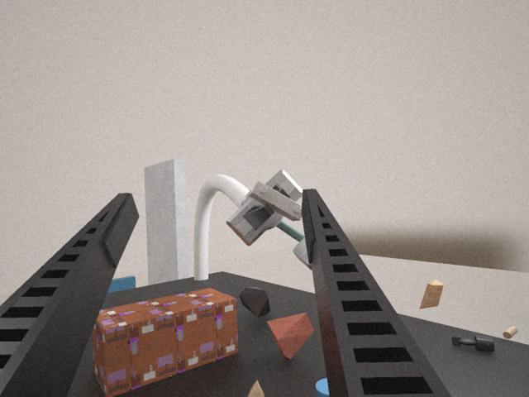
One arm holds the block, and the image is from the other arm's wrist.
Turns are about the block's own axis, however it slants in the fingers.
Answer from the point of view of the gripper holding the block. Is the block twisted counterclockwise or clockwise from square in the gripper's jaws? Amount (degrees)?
17° clockwise
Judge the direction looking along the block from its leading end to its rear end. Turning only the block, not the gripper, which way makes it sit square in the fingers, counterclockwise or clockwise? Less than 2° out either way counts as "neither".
Clockwise
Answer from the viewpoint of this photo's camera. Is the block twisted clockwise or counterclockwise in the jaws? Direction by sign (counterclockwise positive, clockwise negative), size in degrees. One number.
+17
